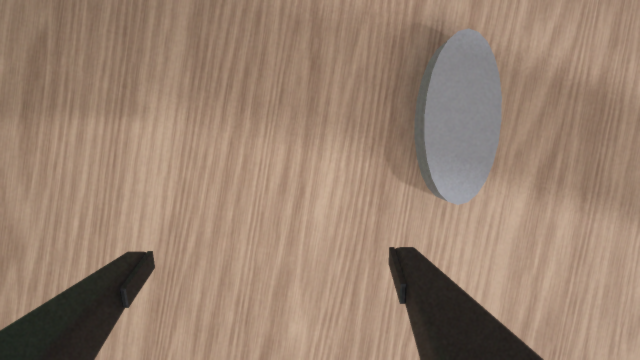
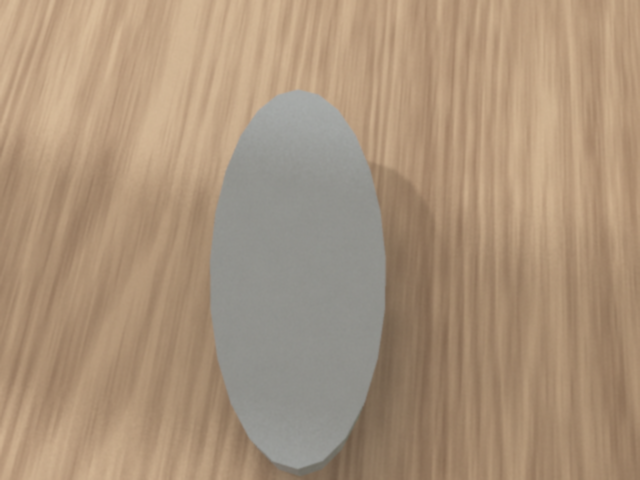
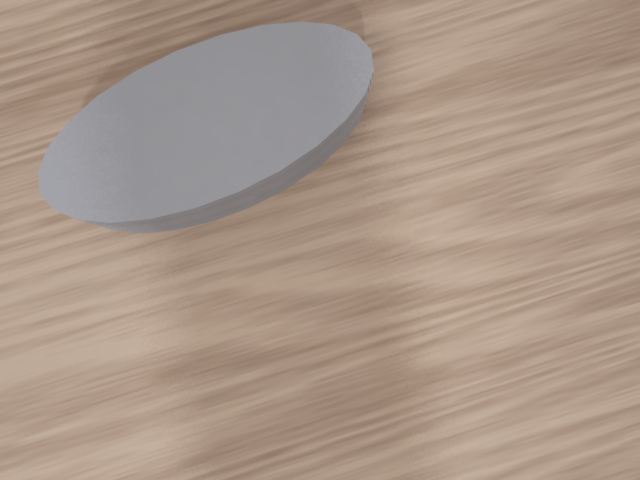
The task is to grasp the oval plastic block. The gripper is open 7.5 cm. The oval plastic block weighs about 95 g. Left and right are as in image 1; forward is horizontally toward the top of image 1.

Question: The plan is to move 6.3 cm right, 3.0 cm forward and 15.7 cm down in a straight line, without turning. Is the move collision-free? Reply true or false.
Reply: false
